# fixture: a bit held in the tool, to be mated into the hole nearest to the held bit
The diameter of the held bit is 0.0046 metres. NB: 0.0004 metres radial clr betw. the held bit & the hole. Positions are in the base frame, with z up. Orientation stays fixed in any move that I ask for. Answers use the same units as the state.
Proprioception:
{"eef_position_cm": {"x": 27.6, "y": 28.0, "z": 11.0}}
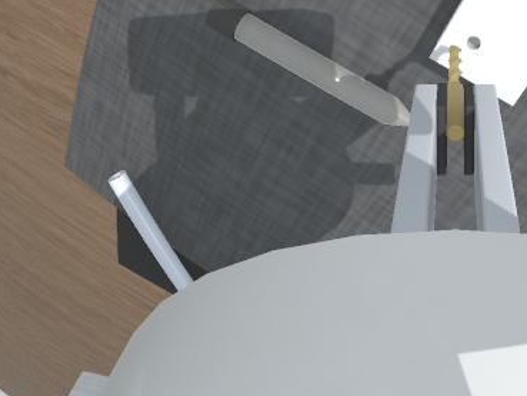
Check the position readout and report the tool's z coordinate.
11.0 cm
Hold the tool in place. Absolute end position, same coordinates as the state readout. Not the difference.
{"x": 27.6, "y": 28.0, "z": 11.0}
